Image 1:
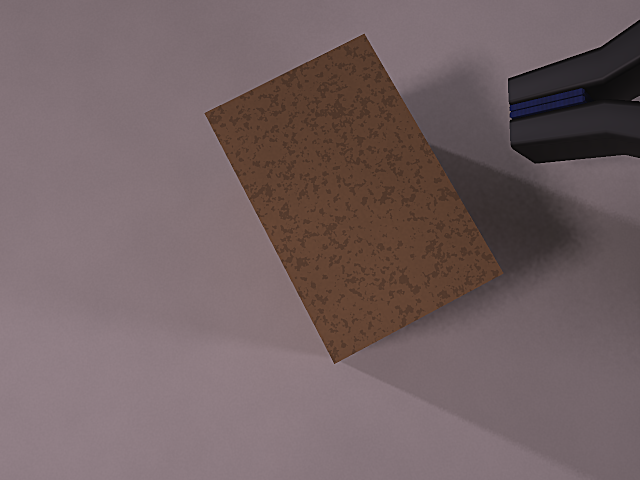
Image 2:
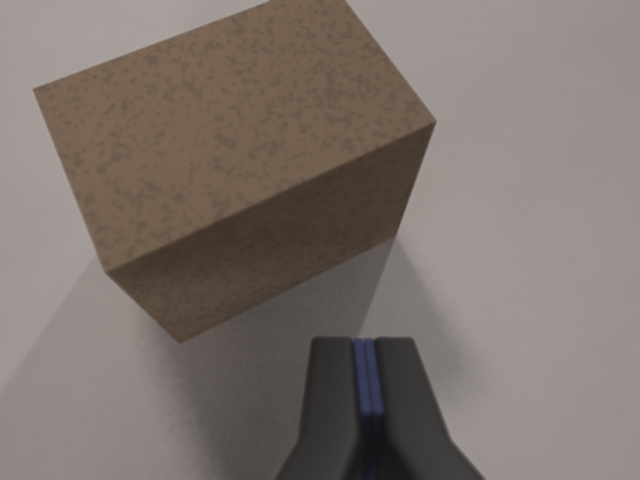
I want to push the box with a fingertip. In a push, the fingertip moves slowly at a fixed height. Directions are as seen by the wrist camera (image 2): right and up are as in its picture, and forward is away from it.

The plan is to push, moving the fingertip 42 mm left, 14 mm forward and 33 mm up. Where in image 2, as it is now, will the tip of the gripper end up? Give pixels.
[181, 224]

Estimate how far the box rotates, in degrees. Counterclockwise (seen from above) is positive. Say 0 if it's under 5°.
-30
